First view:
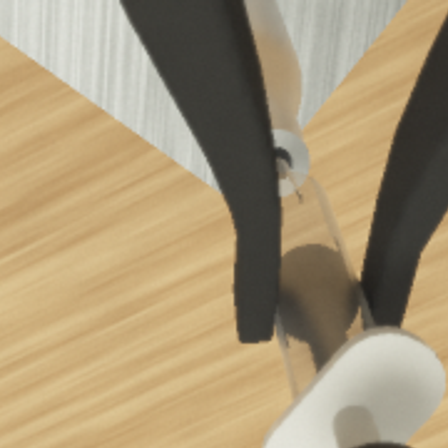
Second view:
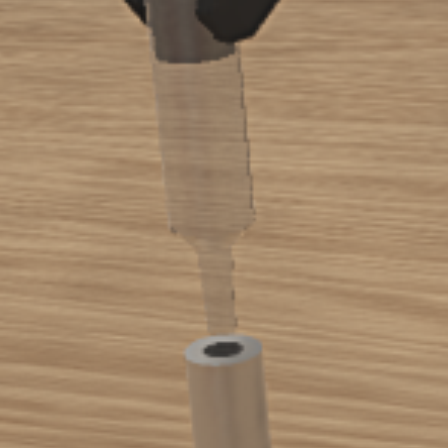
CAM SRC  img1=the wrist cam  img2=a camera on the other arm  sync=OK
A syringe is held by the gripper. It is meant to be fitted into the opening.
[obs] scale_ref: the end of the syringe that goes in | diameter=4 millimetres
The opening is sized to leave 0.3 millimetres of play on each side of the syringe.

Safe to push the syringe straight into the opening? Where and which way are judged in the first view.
Yes. It's lined up and straight, so slide it straight in.
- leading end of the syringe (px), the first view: [276, 170]
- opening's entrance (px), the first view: [274, 164]
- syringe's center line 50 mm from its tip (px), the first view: [332, 354]
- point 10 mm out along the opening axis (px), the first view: [283, 194]
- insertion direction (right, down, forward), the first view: [-0.03, -0.56, 0.83]
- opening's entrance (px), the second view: [223, 349]
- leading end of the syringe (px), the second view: [222, 330]
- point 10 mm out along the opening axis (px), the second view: [215, 267]
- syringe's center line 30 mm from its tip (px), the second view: [197, 77]
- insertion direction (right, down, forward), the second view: [0.09, 0.95, 0.29]
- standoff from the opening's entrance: 2.3 mm
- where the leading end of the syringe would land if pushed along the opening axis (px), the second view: [223, 349]
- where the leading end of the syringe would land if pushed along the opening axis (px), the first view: [274, 163]

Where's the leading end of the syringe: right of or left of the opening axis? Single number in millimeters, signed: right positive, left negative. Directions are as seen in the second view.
0.1
